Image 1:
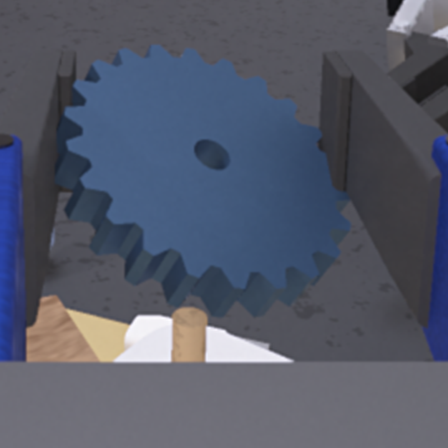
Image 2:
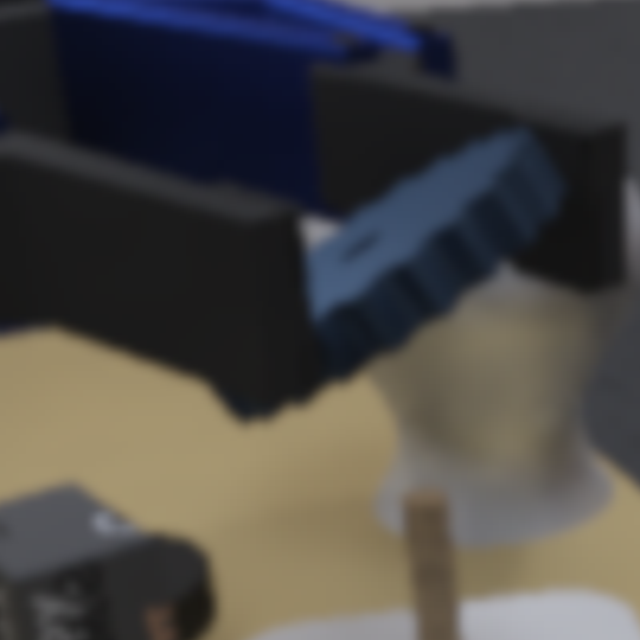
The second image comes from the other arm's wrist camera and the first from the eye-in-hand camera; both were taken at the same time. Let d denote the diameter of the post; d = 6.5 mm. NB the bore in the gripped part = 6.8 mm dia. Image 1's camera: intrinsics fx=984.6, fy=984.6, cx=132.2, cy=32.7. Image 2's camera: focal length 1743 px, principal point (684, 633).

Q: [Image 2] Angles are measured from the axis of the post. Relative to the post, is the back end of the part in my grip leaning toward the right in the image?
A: No

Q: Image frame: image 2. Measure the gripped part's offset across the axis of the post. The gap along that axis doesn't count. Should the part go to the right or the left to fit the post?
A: It should go to the right.

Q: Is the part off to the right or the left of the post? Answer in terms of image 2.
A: It's off to the left.

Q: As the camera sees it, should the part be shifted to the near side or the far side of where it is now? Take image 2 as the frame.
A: the near side

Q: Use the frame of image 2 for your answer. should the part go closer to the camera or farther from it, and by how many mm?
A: closer to the camera, 0.9 mm

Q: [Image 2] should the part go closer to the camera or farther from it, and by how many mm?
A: closer to the camera, 0.9 mm
